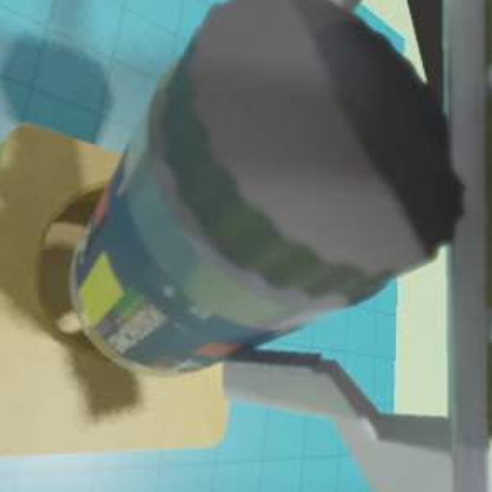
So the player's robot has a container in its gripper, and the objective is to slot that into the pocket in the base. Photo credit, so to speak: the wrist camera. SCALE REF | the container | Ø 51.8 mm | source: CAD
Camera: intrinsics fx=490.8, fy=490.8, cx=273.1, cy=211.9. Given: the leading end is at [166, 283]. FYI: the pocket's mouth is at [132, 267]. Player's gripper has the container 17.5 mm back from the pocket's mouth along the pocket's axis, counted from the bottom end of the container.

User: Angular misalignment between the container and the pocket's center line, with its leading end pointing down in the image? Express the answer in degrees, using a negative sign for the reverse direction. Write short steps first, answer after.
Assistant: Leading end at [166, 283]
50 mm back along its center line: [244, 210]
If it were straight, that would be at [286, 271]
The difference has a component of 65.4 px up in the image
At about 4.9 px/mm, that's 65.4 / 4.9 = 13.3 mm
Its tail end leans asin(13.3 / 50) = 15° that way, so its leading end points down in the image
=> +15
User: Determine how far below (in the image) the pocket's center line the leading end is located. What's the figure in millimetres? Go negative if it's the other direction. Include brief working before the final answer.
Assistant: Leading end at [166, 283], pocket at [132, 267]
Gap along the axis ≈ 17.5 mm
Pushed straight in, it lands at [138, 285]
Its miss has a component of 18.5 px down in the image
Scale that way ≈ 3.27 px/mm
Offset = 18.5 / 3.27 = 5.7 mm
=> +5.7
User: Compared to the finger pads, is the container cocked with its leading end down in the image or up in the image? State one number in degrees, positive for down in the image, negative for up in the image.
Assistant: +25
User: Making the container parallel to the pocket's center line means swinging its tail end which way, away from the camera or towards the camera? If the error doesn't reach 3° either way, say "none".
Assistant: away
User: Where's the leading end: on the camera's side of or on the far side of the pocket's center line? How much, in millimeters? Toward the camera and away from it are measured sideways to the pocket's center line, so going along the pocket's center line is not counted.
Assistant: far side, 1.4 mm
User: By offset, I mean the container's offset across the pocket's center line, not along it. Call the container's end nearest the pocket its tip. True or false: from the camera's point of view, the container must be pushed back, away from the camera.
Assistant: False
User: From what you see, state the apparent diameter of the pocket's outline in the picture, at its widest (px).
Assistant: 173 px
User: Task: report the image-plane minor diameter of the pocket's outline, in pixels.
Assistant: 163 px
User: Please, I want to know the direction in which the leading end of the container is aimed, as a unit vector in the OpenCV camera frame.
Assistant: [-0.48, 0.41, 0.77]
